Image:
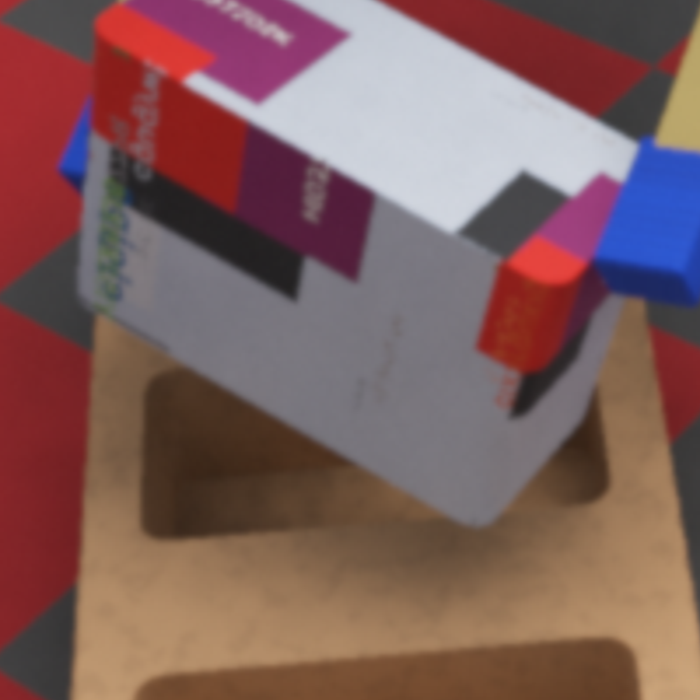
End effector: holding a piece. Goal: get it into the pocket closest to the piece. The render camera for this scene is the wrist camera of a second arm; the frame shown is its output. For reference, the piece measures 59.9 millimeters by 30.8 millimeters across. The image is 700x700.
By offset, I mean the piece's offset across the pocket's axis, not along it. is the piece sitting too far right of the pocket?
no

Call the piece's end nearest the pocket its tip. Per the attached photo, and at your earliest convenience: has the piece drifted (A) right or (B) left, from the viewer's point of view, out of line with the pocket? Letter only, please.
B

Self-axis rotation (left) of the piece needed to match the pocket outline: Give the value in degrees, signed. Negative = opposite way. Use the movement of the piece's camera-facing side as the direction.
-32.8

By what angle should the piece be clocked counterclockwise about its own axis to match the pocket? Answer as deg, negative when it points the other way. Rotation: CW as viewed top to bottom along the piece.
32.8

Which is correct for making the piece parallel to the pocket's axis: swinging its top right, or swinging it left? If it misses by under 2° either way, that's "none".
Left

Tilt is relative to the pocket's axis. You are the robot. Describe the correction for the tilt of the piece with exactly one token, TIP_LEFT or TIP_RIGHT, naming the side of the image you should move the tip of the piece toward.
TIP_RIGHT
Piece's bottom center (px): [336, 353]

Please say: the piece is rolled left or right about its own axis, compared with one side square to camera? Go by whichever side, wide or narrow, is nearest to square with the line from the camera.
Left

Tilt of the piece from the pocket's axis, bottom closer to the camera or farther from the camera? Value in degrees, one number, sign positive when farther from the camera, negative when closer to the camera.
-0.1

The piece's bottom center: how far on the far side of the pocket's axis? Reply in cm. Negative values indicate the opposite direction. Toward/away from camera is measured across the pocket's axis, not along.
0.1
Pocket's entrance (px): [371, 434]
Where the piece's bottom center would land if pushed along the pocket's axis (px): [349, 433]
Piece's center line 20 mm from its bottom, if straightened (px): [315, 218]
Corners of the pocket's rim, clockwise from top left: [145, 370], [590, 332], [614, 502], [138, 544]
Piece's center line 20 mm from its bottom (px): [364, 218]
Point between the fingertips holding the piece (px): [352, 235]
